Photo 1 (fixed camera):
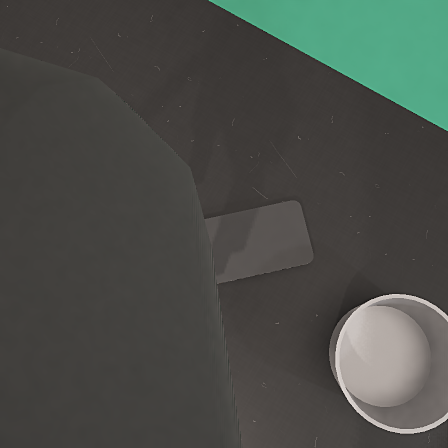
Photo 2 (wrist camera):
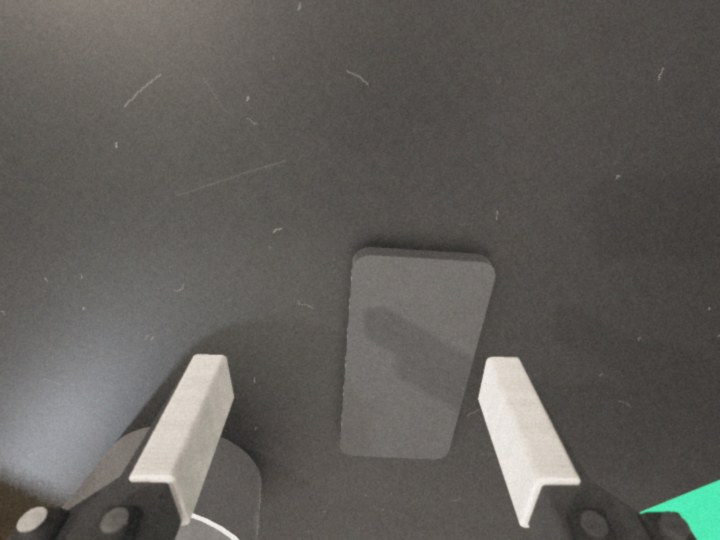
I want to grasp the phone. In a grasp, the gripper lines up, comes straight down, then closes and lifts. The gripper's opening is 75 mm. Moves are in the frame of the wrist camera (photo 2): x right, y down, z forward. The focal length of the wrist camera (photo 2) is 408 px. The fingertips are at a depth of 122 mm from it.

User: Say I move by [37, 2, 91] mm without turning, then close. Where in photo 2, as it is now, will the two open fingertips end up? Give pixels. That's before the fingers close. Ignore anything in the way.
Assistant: [357, 335] and [500, 336]

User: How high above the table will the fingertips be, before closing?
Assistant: 6 mm

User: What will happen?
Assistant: A finger hits the phone on the way in.

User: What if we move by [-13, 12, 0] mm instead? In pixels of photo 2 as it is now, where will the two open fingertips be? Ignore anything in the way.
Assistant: [186, 419] and [438, 420]

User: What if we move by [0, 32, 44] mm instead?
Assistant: [265, 427] and [449, 428]
